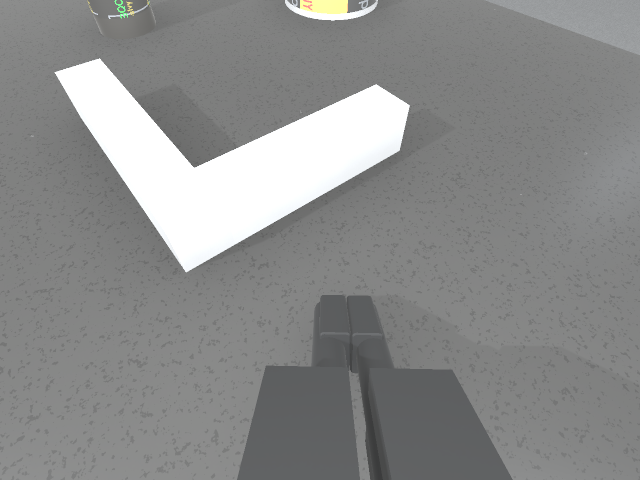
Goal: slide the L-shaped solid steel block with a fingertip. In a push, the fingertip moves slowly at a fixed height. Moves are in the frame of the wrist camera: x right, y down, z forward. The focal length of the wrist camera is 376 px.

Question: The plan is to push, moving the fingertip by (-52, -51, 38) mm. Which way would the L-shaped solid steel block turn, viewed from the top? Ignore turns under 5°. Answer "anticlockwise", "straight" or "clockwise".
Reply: straight

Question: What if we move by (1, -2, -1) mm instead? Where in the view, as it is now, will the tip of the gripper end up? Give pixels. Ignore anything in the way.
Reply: (347, 307)
